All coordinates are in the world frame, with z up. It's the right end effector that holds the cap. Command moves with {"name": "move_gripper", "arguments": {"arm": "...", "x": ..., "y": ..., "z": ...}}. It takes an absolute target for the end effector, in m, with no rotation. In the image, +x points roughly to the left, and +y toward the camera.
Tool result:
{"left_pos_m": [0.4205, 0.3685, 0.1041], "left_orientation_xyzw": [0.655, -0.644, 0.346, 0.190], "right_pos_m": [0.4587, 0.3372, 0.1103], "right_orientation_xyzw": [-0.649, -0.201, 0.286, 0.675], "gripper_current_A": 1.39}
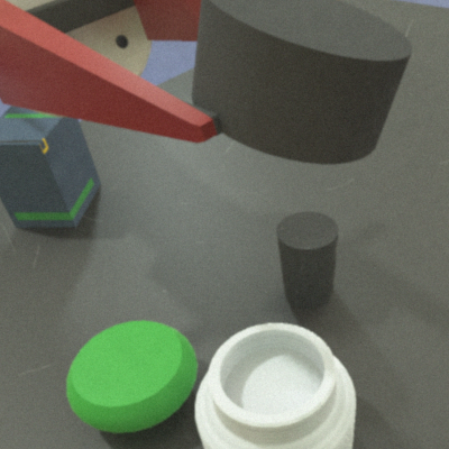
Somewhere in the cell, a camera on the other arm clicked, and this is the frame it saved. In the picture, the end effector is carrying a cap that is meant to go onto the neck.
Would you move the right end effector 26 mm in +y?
{"name": "move_gripper", "arguments": {"arm": "right", "x": 0.4587, "y": 0.3632, "z": 0.1103}}

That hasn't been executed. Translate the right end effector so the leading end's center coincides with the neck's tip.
{"name": "move_gripper", "arguments": {"arm": "right", "x": 0.4680, "y": 0.3561, "z": 0.0366}}

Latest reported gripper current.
1.39 A
